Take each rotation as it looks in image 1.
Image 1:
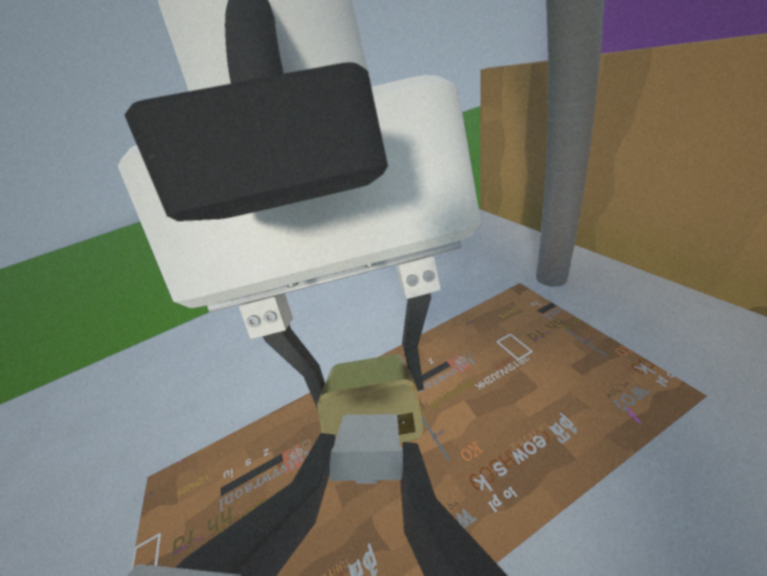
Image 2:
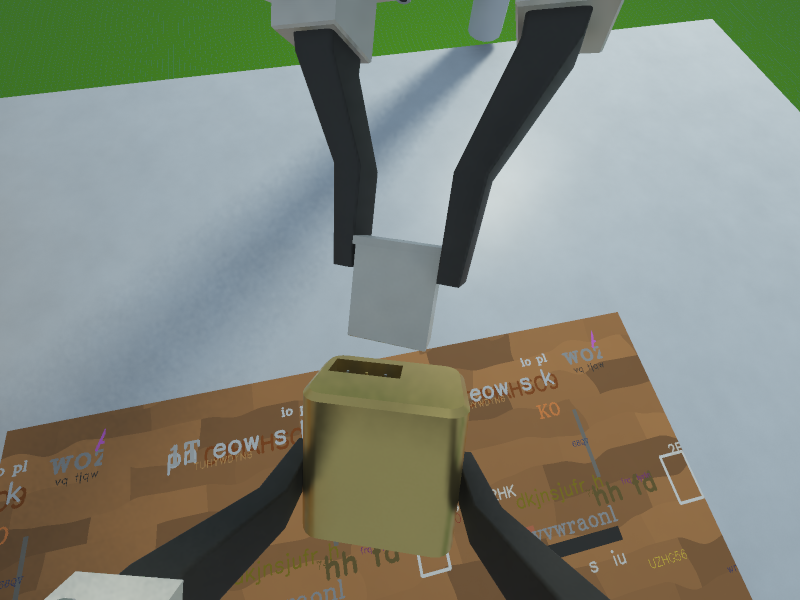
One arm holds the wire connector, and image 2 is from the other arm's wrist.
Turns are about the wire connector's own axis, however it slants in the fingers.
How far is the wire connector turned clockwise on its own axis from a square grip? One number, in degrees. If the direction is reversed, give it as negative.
-7.0
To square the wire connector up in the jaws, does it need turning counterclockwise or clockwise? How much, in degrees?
Clockwise, 7.0 deg
